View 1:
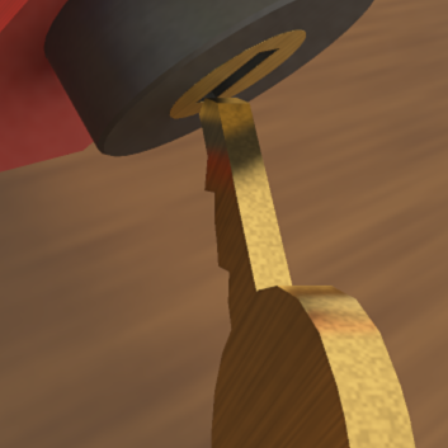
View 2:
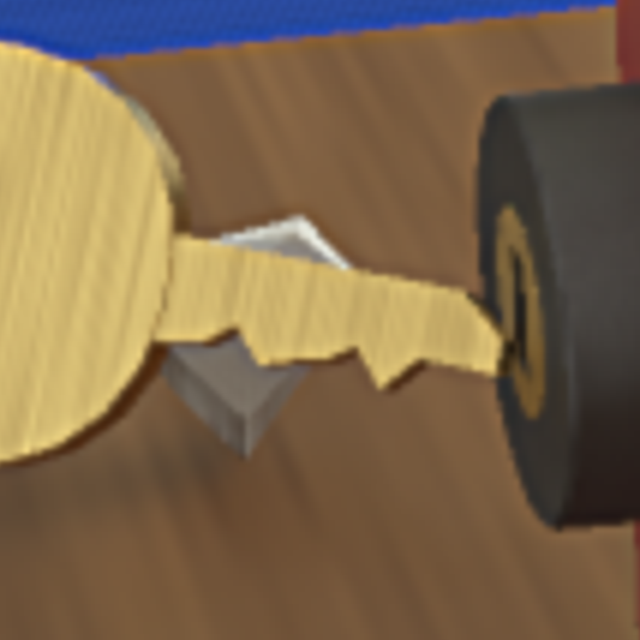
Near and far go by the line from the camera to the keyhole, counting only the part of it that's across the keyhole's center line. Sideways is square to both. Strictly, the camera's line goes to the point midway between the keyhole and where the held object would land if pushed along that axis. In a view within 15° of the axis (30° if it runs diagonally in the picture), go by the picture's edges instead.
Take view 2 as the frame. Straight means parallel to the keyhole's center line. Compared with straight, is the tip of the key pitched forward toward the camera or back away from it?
The tip is pitched forward toward the camera.
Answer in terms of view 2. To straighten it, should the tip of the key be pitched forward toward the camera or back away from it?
The tip should be pitched back away from the camera.
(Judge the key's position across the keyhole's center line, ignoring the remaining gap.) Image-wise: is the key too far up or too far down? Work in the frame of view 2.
Too far down
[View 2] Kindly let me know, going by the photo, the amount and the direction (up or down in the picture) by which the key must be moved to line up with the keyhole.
Up, 3 mm
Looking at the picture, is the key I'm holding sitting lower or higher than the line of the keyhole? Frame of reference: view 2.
lower
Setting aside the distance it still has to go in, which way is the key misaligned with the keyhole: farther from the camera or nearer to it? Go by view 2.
Farther
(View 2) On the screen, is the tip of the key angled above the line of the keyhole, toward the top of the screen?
No
